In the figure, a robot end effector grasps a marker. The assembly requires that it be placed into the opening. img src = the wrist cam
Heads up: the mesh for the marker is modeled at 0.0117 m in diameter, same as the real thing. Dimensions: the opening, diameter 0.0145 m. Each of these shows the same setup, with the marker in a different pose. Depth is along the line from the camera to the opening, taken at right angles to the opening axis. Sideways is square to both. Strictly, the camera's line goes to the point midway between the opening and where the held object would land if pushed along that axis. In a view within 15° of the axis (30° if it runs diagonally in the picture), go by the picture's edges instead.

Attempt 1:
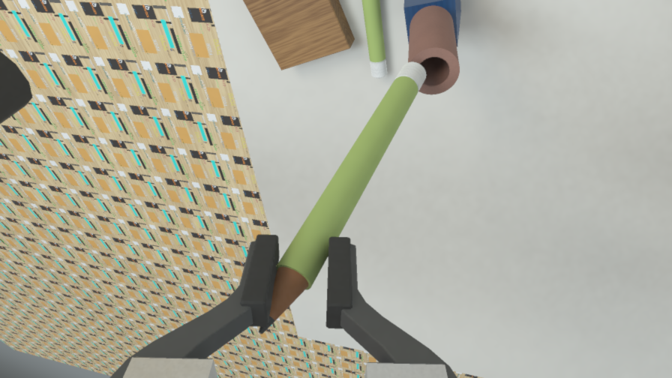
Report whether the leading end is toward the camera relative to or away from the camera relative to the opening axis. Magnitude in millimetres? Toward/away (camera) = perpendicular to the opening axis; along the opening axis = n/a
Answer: Toward, 1.9 mm

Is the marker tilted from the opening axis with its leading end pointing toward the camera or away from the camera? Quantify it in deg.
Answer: Toward, 2°
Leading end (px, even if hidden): (414, 72)

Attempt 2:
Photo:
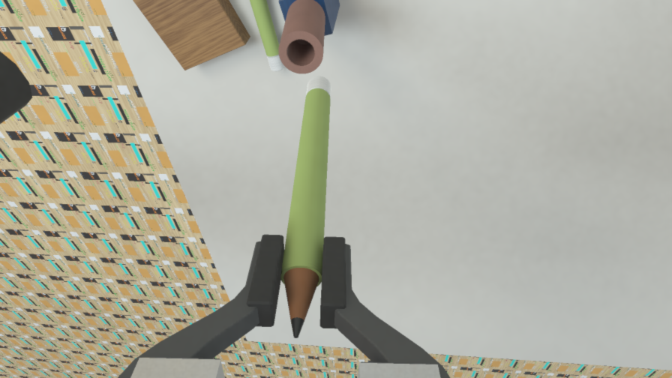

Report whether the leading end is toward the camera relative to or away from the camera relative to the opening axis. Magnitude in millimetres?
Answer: Away, 5.0 mm

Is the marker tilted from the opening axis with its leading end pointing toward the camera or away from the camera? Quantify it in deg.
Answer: Away, 1°
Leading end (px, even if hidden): (319, 86)

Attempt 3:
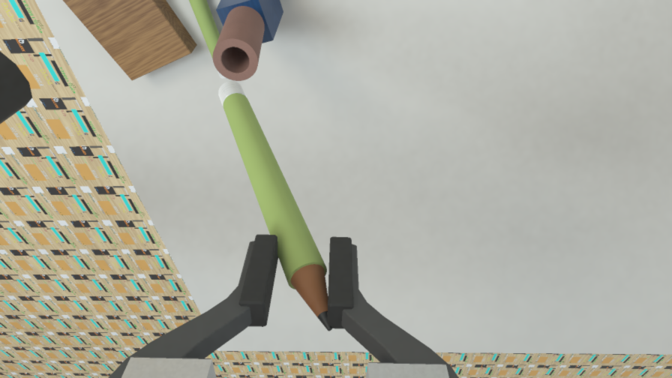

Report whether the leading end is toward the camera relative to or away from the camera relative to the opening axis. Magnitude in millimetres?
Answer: Away, 1.0 mm
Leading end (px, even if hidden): (230, 91)

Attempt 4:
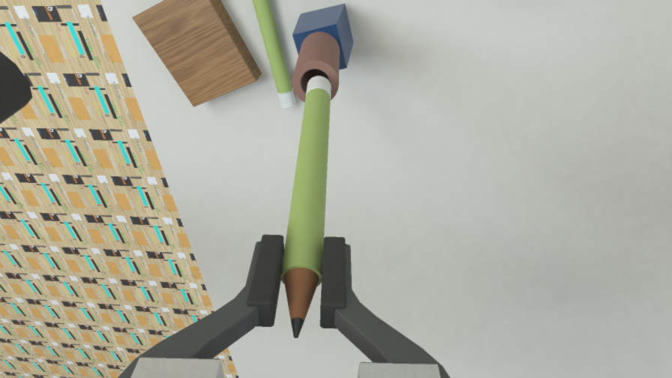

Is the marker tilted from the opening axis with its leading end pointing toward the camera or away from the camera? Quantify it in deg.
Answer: Toward, 6°
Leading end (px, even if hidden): (319, 86)

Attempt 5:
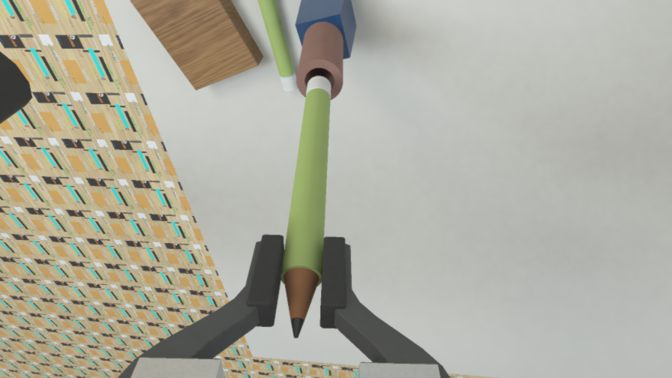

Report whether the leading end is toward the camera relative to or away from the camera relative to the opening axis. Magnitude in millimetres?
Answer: 0.0 mm

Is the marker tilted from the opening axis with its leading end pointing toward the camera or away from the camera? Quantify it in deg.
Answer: 0°
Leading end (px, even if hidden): (319, 86)

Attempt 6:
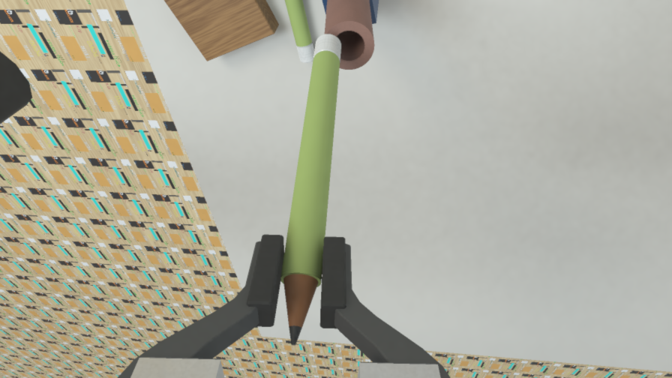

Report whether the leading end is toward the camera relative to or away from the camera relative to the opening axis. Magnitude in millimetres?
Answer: Toward, 1.8 mm

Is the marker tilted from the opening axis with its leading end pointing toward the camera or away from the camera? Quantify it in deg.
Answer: Toward, 10°
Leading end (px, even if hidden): (328, 44)

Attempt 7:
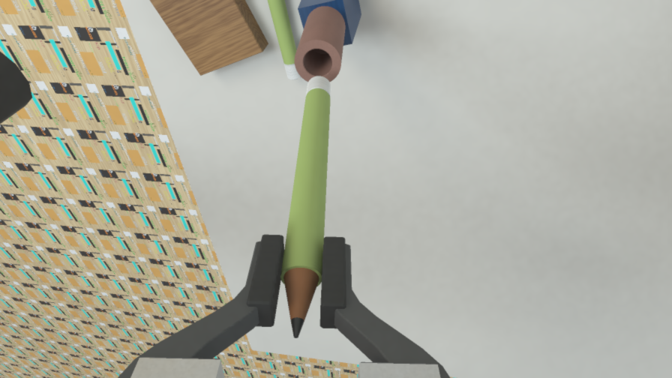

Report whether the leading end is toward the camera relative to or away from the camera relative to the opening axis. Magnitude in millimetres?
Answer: Away, 6.9 mm
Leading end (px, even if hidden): (319, 86)

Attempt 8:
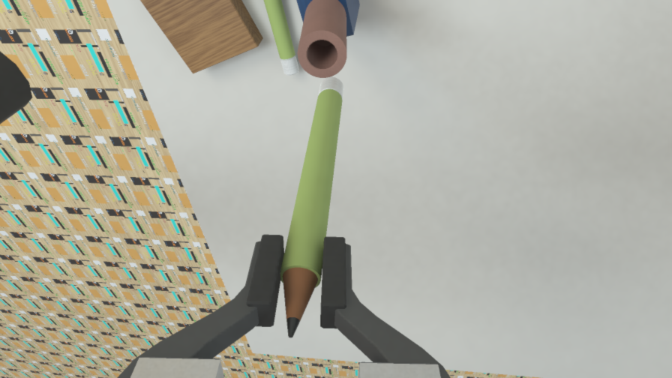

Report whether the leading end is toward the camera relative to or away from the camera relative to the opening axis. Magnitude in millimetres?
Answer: Away, 14.5 mm

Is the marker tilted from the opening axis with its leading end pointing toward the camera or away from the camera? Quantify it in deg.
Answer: 0°
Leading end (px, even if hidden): (332, 87)
